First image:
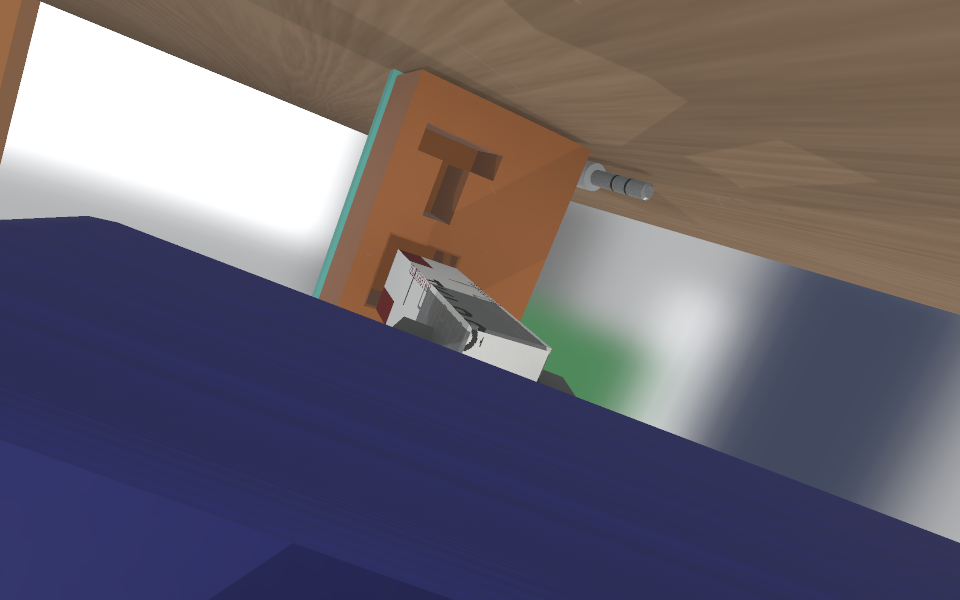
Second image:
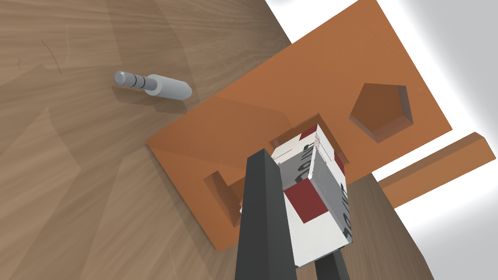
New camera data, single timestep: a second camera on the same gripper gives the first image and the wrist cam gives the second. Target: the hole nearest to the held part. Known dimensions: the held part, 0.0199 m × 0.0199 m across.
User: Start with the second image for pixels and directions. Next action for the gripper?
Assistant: It's lined up and straight, so push it straight in.
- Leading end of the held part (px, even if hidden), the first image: [416, 287]
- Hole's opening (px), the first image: [413, 280]
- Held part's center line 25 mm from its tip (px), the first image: [437, 312]
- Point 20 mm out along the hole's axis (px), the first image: [428, 298]
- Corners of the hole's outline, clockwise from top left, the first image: [391, 234], [459, 257], [433, 323], [366, 304]
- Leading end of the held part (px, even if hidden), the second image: [309, 156]
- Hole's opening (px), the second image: [308, 152]
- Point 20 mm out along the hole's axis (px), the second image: [305, 165]
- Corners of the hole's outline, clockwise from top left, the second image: [269, 143], [318, 114], [347, 162], [298, 189]
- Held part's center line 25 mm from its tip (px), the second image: [305, 174]
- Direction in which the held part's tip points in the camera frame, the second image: [0.20, -0.20, 0.96]
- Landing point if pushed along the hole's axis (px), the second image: [310, 152]
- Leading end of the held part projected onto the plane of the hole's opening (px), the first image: [411, 282]
